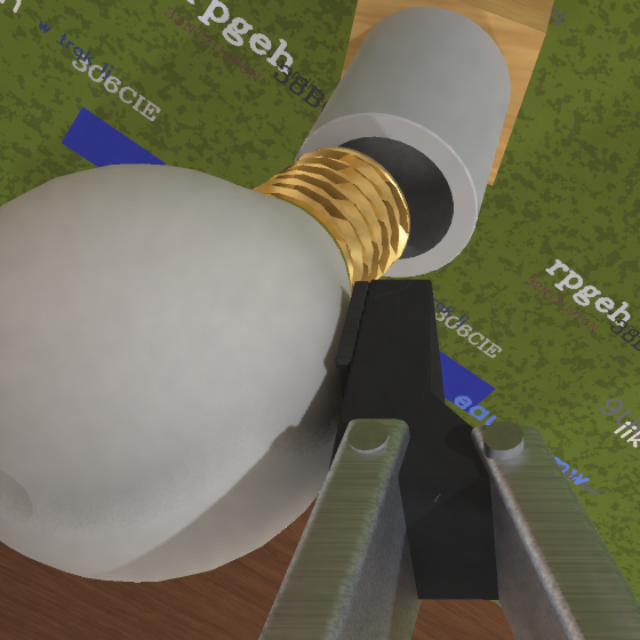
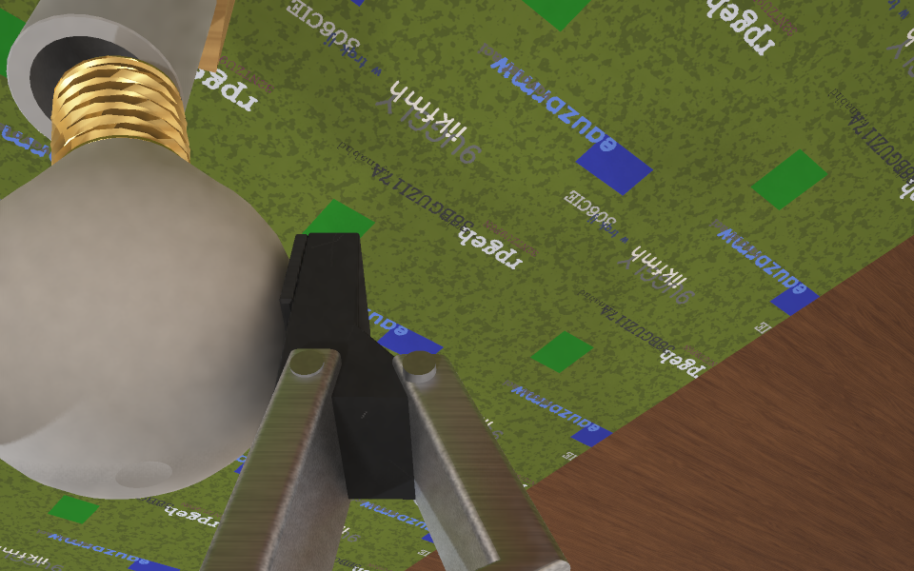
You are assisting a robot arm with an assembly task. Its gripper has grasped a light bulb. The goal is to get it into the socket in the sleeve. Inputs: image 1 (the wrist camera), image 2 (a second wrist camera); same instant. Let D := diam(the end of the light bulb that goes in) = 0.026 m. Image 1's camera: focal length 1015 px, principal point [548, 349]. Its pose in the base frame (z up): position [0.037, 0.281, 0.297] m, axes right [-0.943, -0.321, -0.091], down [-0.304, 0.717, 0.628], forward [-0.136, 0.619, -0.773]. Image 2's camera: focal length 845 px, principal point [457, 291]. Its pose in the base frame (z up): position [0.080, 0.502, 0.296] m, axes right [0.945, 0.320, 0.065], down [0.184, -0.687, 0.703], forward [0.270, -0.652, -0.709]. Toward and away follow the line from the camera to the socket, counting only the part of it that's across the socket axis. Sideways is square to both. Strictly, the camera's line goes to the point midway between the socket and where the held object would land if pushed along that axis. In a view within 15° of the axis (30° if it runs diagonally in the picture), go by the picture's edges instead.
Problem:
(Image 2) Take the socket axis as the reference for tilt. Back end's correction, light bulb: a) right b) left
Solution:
b
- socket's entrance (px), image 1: [383, 200]
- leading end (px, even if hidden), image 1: [350, 210]
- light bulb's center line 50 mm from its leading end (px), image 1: [192, 340]
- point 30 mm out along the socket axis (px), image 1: [344, 293]
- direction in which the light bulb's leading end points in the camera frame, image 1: [0.30, -0.49, 0.82]
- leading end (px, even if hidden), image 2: [119, 103]
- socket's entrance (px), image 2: [97, 93]
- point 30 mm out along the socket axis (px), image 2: [59, 179]
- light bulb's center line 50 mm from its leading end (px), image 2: [131, 285]
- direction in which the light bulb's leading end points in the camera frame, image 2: [-0.27, -0.77, 0.58]
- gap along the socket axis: 4.1 mm
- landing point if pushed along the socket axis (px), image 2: [123, 93]
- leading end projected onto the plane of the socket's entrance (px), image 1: [355, 198]

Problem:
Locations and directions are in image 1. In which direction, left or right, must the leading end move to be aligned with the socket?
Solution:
right

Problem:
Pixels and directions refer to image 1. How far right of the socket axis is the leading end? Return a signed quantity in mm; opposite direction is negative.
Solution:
-5.0
